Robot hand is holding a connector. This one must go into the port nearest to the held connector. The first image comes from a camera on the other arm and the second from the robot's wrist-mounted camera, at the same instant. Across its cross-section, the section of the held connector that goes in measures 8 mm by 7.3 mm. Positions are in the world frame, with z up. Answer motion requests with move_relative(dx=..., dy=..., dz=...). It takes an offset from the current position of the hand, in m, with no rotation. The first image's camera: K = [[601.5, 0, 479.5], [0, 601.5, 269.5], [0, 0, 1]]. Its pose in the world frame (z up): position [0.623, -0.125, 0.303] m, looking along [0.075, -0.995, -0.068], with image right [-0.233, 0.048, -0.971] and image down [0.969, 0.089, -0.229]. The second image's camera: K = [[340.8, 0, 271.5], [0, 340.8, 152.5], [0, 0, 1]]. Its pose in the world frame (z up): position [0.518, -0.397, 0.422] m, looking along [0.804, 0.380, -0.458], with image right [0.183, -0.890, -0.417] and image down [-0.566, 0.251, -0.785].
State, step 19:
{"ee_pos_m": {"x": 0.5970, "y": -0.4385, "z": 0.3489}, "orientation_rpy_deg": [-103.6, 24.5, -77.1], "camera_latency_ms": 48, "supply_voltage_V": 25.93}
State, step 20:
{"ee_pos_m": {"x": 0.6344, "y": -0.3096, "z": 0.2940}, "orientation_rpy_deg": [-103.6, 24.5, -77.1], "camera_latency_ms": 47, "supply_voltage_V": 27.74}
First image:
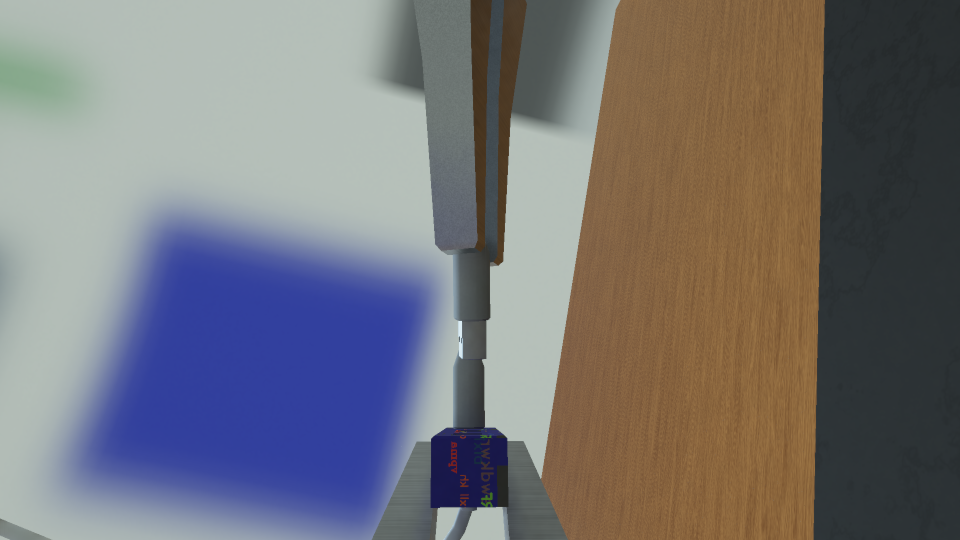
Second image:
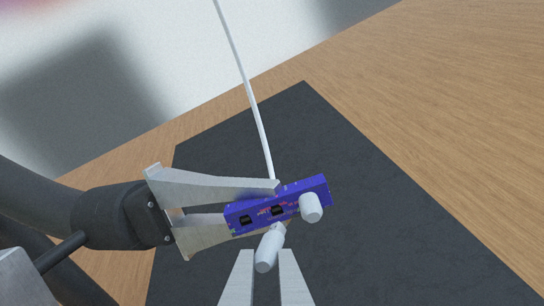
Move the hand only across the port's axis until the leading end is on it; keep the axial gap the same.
move_relative(dx=0.0003, dy=0.0000, dz=0.0012)
